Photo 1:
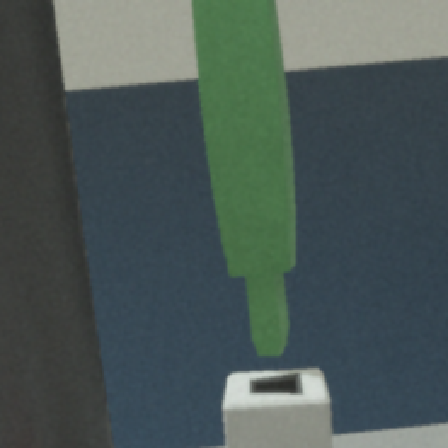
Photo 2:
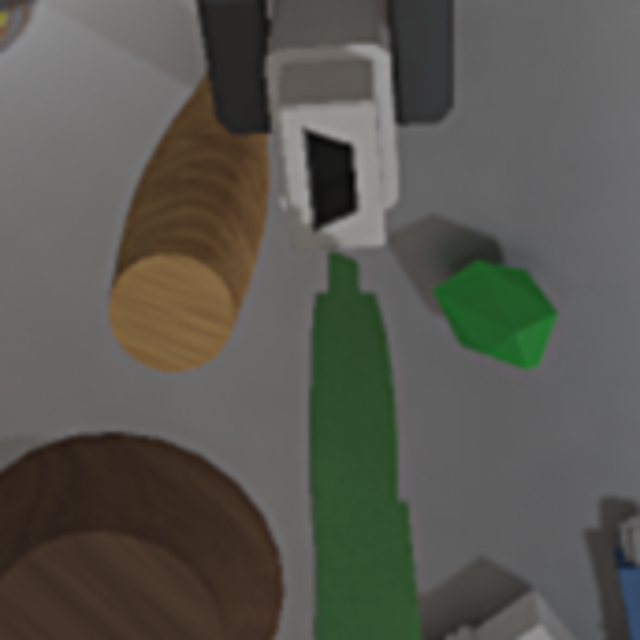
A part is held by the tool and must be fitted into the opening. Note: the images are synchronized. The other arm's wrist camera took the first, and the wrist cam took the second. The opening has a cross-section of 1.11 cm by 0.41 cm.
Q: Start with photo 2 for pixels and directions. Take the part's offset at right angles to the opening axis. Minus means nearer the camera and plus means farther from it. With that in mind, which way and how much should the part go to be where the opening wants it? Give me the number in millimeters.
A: -10.9 mm
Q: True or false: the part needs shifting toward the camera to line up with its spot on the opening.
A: True
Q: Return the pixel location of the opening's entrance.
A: (332, 179)
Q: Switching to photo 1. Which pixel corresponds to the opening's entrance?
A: (275, 384)
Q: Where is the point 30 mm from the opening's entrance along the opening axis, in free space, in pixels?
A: (255, 48)
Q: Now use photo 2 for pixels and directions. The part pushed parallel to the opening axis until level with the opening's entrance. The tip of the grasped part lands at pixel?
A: (341, 270)
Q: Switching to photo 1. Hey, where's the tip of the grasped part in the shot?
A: (272, 351)
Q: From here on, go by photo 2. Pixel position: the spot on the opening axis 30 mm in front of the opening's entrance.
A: (327, 366)
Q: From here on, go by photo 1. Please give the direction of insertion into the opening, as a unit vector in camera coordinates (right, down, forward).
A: [0.06, 0.96, 0.27]
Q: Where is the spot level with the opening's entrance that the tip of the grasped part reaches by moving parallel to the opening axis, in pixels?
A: (273, 366)
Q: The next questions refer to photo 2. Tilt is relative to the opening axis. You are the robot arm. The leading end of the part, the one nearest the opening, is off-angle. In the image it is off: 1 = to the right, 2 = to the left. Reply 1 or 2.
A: 2
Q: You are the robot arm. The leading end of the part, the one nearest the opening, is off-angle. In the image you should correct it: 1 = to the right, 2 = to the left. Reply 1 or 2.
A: 1
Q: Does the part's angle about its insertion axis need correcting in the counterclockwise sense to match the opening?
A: Yes.
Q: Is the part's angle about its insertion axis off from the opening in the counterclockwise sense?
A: No.
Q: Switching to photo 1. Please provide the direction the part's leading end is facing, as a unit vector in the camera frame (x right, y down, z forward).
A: [0.10, 0.96, 0.27]
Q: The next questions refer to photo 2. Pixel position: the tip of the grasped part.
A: (341, 279)
